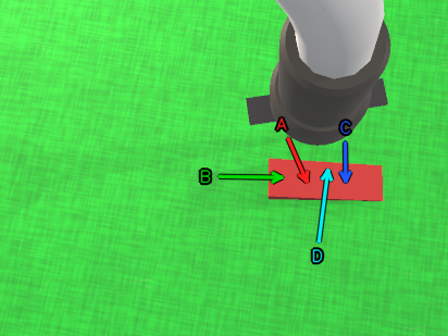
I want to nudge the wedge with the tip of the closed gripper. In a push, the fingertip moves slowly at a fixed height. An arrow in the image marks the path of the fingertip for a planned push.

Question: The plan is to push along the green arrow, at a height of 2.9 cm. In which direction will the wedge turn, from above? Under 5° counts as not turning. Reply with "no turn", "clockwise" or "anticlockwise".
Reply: no turn
